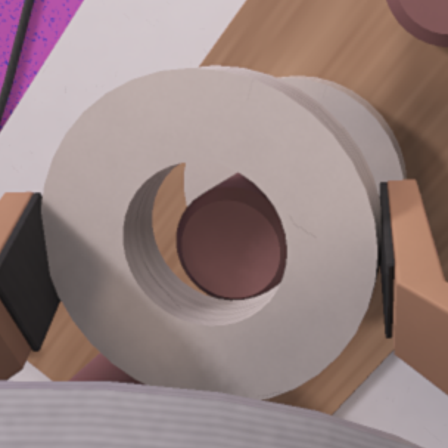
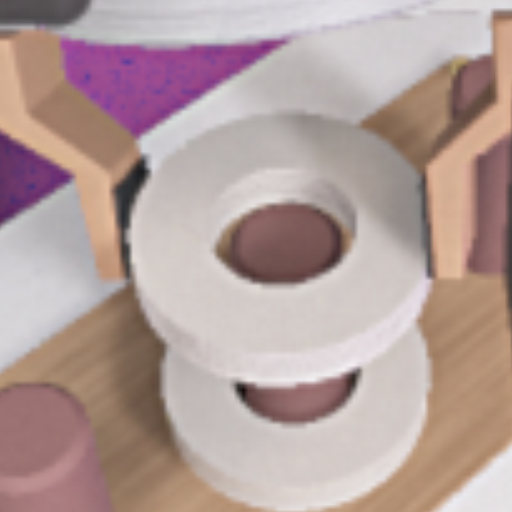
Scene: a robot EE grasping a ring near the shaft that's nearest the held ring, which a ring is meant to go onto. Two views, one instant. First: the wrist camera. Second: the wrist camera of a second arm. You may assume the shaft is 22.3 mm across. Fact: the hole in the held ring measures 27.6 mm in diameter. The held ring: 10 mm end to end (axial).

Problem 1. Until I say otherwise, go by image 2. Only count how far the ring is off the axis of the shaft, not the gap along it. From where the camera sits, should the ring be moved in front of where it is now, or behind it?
behind
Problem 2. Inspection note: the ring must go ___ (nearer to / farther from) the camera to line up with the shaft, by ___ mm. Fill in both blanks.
Farther from, 4 mm
